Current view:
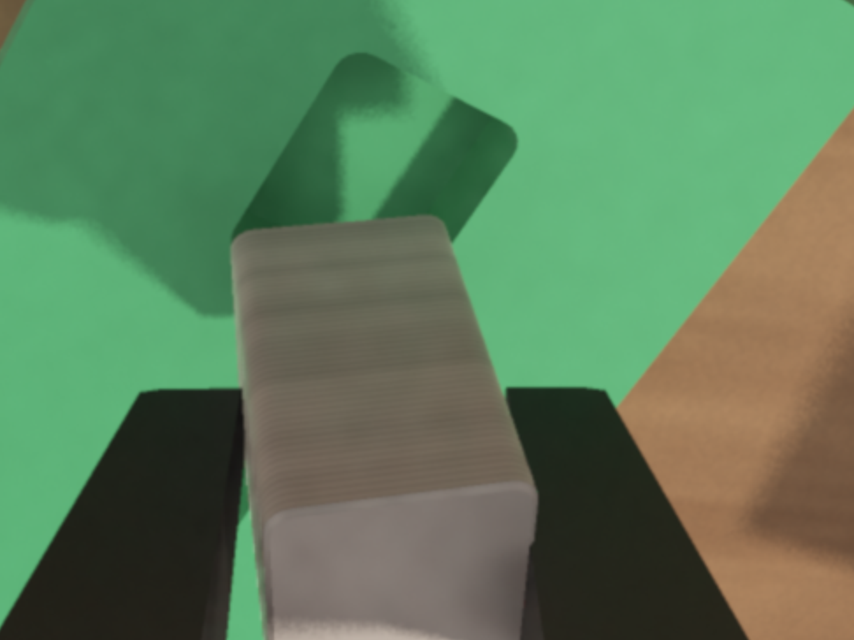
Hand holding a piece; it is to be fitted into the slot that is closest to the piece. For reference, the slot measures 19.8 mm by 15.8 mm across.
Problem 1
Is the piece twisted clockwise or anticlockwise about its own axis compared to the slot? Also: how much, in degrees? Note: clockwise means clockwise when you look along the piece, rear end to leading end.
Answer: Anticlockwise, 31°

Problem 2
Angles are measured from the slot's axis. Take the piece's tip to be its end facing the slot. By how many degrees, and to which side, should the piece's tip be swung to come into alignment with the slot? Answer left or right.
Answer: 3 degrees, right

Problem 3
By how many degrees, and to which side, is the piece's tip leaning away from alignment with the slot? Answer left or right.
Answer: 3 degrees, left

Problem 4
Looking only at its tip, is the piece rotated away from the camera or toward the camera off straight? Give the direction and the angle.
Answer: Toward the camera, 4°

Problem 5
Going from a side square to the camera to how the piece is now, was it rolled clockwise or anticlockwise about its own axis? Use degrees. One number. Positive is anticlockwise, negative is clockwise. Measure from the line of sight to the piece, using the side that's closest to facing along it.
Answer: -9

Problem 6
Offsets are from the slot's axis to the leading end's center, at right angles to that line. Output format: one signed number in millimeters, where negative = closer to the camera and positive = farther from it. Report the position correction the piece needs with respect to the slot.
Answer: -4.8

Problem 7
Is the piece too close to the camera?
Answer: No.
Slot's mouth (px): [374, 192]
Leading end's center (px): [340, 327]
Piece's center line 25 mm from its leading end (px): [398, 606]
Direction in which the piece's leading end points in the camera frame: [-0.20, -0.52, 0.83]
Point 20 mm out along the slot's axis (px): [403, 346]

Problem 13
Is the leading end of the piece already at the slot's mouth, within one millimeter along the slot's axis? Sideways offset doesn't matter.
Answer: No
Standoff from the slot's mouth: 10.0 mm
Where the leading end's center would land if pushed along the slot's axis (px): [330, 253]
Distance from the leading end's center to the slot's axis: 6.3 mm
